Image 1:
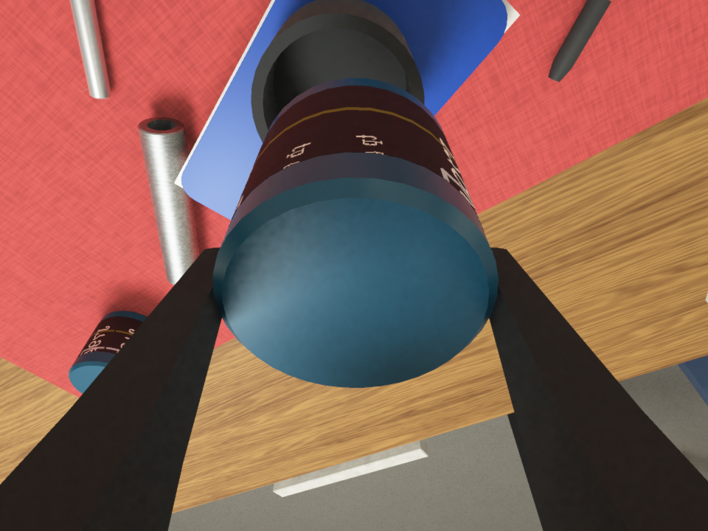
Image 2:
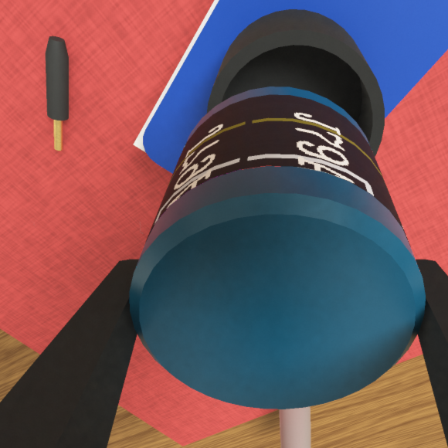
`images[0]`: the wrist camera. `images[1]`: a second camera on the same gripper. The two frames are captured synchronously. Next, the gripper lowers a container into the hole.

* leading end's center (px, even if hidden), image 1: (355, 173)
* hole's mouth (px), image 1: (338, 112)
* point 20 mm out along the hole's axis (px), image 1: (336, 136)
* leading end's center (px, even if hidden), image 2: (277, 185)
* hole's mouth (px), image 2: (295, 130)
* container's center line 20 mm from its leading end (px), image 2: (277, 229)
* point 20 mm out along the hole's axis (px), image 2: (297, 156)
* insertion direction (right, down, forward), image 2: [0.00, -0.64, 0.77]
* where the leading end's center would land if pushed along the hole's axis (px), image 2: (277, 125)
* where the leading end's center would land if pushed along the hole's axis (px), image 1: (355, 117)

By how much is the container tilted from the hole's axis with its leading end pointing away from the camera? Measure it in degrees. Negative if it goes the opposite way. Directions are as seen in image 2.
0

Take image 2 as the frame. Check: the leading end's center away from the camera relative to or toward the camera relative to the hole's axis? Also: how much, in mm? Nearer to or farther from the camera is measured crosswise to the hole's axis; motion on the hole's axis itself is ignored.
1.8 mm toward

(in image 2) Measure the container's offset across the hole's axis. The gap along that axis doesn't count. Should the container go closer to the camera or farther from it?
Farther

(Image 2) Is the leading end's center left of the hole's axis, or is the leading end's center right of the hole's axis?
left

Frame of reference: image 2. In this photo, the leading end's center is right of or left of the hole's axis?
left

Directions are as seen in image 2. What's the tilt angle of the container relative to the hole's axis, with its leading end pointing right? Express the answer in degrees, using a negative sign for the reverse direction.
0
